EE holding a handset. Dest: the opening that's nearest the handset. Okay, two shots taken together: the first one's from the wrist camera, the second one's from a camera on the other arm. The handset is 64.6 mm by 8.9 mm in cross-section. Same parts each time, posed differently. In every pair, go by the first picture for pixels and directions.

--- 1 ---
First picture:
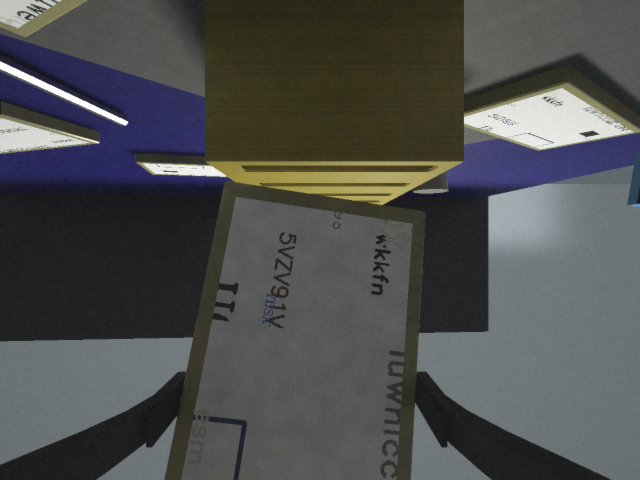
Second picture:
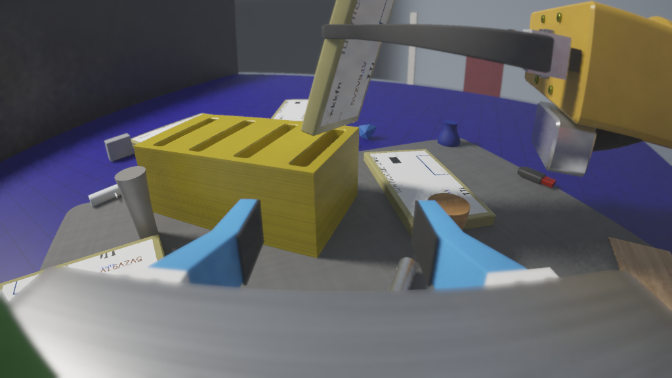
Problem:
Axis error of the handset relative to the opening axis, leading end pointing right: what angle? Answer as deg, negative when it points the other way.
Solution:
+7

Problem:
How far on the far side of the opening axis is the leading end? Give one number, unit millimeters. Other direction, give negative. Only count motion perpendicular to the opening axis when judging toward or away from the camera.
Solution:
-6.2

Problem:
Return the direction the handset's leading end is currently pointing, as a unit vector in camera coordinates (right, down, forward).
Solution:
[0.12, -0.96, 0.24]

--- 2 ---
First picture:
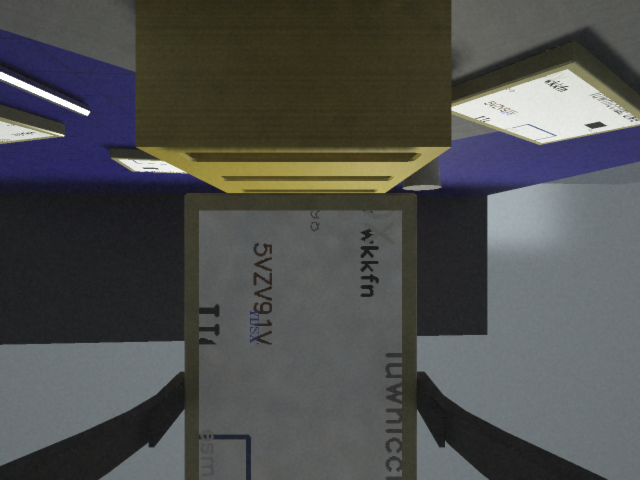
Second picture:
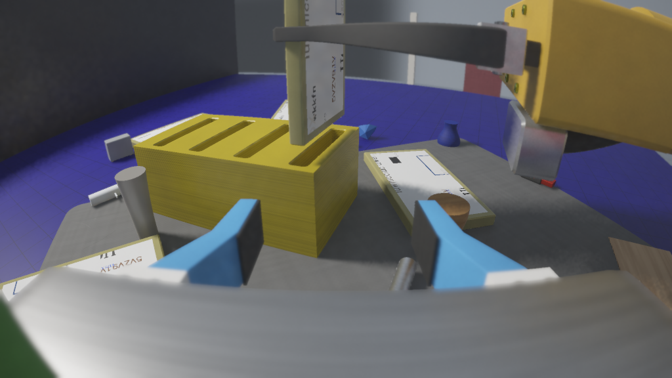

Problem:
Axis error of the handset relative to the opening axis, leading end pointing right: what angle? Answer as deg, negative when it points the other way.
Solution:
0

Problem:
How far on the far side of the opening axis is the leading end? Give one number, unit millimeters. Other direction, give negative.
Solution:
0.0

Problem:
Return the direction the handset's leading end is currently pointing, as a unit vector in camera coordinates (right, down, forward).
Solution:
[0.00, -1.00, 0.00]
